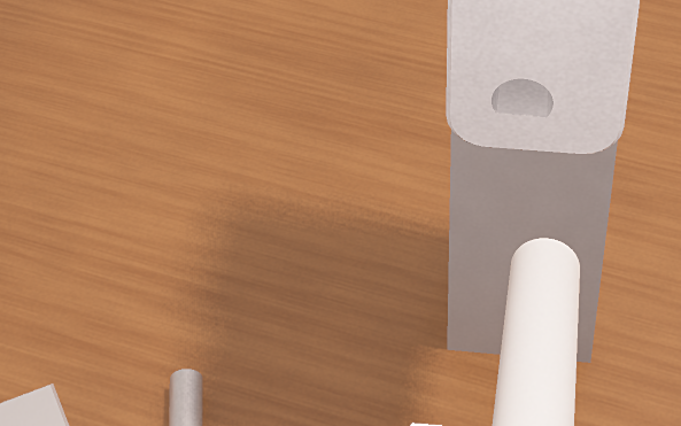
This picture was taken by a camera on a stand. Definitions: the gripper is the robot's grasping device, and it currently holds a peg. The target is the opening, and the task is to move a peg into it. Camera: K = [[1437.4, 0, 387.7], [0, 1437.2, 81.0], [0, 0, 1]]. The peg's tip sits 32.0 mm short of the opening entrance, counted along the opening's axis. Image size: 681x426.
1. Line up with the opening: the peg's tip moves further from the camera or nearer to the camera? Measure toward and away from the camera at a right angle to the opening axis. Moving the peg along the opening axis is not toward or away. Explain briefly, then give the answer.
Tip at [545, 266], opening at [522, 102]
Gap along the axis ≈ 32.0 mm
Pushed straight in, it lands at [555, 98]
Its miss has a component of 6.3 px nearer to the camera
Scale that way ≈ 5.24 px/mm
Offset = 6.3 / 5.24 = 1.2 mm
Answer: Further
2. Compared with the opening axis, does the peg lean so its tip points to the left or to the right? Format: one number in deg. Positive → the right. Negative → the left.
1
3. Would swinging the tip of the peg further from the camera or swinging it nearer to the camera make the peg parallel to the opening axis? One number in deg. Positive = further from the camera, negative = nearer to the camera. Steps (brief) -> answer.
If it were straight, the peg would be seen about 48° from end-on
It's seen about 33° from end-on
Its back end leans 48 - 33 = 15° nearer to the camera, so its tip points further from the camera
Answer: -15
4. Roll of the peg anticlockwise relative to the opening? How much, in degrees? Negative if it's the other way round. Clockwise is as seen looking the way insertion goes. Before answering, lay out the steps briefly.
Across its tip, its midline runs from [511, 263] to [579, 268]
Matched to the opening, that would run from [511, 262] to [579, 269]
So it's rolled about 2° anticlockwise
Answer: 2
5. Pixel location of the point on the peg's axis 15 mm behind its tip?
[539, 336]
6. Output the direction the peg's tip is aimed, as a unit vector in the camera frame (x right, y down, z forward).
[0.14, -0.44, 0.89]
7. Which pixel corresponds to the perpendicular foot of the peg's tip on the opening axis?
[508, 269]
